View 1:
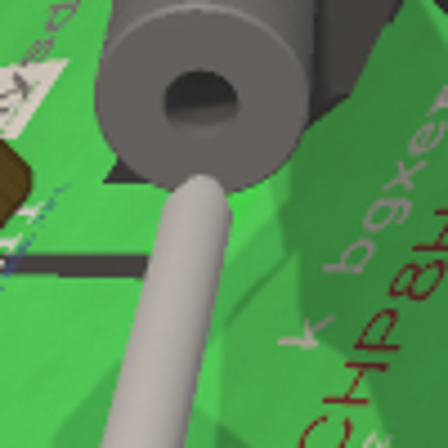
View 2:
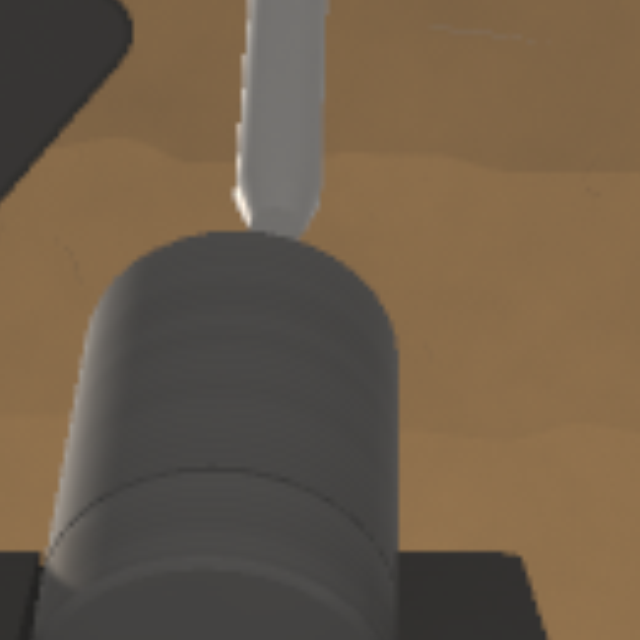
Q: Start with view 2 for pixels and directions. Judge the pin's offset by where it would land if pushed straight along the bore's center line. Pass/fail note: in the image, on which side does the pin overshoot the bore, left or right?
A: Right

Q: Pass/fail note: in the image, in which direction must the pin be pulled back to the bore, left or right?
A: Left

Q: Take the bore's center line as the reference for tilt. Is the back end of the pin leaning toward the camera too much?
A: Yes
